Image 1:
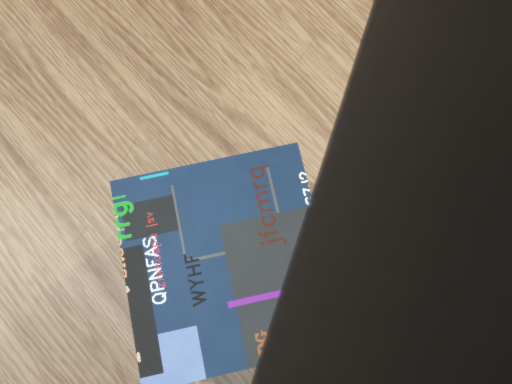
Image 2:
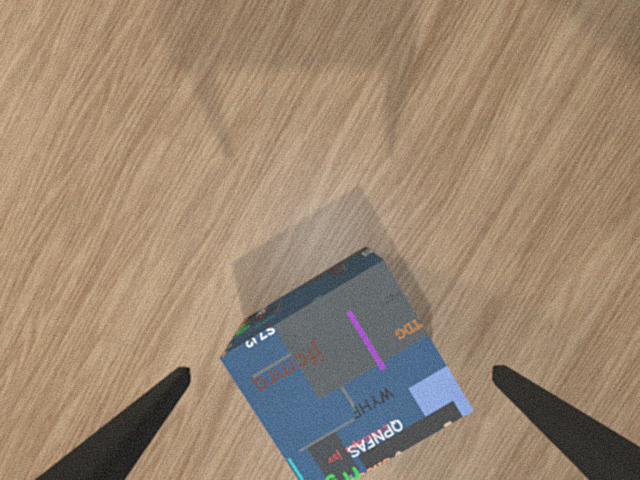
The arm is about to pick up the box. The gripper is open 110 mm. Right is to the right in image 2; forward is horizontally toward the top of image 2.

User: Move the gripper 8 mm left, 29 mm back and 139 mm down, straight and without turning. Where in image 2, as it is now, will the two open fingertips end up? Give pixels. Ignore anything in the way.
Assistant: (241, 331) and (393, 331)

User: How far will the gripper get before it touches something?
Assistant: About 90 mm

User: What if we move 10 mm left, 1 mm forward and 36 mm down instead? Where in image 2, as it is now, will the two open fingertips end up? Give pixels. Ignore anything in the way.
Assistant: (192, 338) and (434, 337)

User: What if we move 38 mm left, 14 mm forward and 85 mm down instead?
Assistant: (171, 288) and (362, 288)

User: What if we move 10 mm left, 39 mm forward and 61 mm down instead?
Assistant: (205, 250) and (421, 249)

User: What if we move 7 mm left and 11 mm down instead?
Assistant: (180, 363) and (461, 361)
